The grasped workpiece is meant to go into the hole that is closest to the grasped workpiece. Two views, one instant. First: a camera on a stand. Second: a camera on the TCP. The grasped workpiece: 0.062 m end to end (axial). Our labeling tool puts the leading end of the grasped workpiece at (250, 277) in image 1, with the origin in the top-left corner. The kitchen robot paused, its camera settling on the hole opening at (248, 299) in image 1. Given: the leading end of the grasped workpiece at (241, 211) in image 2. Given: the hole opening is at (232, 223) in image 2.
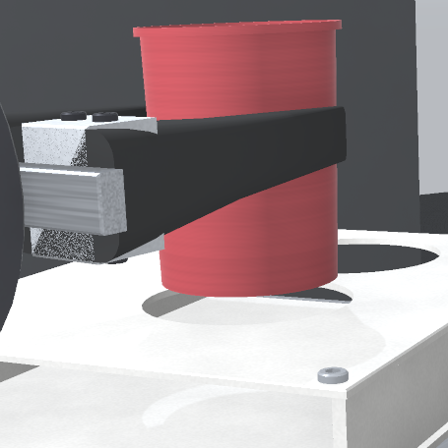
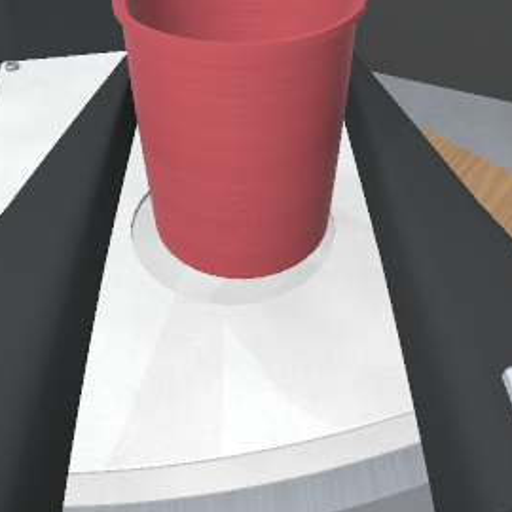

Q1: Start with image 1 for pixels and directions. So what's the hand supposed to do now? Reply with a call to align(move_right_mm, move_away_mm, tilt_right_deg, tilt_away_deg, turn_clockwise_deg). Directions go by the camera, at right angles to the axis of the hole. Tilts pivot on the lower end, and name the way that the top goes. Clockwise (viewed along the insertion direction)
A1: align(-0.7, 3.0, 0, 0, 0)
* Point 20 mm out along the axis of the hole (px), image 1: (244, 221)
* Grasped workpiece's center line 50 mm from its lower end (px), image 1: (240, 75)
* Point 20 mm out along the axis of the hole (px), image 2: (230, 167)
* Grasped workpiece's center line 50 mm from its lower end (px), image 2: (239, 38)
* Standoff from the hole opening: 6 mm
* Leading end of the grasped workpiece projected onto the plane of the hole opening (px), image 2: (242, 228)
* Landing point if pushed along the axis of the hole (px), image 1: (251, 301)
